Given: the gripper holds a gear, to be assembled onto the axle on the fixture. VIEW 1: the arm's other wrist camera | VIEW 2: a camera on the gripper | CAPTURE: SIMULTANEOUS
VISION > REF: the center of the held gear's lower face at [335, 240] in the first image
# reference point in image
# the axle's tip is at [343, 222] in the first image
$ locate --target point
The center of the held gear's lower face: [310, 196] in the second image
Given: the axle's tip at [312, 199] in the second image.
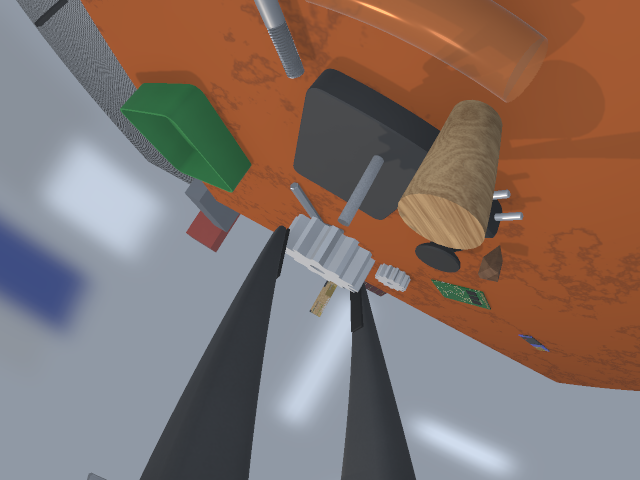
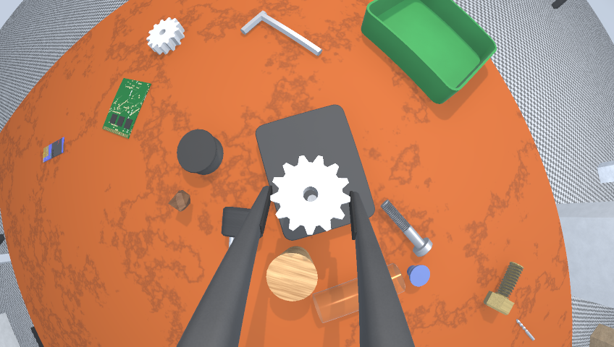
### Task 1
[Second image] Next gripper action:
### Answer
Swing the gear's back end 3° down in the image, pivoting on its leading end. Move the gear 1.4 mm right and 1.7 mm down in the image. Then guide it straight on.
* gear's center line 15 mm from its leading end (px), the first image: [319, 265]
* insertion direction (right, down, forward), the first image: [0.49, -0.84, 0.23]
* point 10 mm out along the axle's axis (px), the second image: [312, 199]
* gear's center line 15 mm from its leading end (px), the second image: [310, 194]
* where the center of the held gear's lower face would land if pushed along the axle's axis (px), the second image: [310, 197]
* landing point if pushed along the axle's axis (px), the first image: [343, 224]
